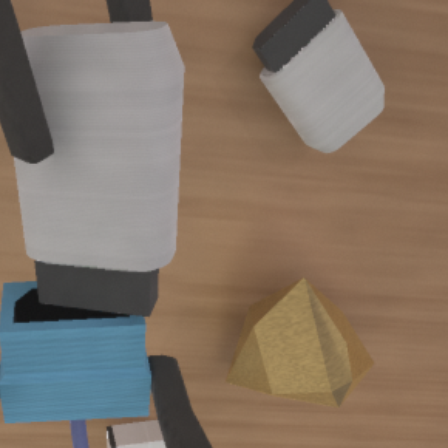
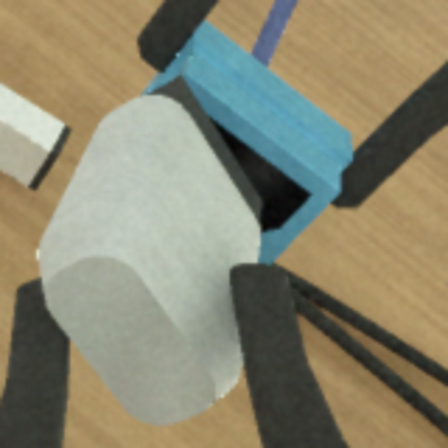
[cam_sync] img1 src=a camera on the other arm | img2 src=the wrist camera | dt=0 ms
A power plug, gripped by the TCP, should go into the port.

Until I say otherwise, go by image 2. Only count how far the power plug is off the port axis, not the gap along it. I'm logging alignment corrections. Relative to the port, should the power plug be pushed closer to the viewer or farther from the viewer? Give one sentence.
It should be pushed farther from the viewer.

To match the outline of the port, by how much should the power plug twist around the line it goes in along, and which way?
Anticlockwise, 21°.

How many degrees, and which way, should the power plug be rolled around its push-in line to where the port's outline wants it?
21° counterclockwise.

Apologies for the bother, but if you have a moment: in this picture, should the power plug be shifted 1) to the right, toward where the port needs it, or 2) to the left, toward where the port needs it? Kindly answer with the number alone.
1

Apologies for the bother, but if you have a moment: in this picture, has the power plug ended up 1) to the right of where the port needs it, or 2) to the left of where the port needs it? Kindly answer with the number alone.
2

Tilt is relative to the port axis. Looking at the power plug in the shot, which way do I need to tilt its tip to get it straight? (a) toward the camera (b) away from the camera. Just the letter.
b
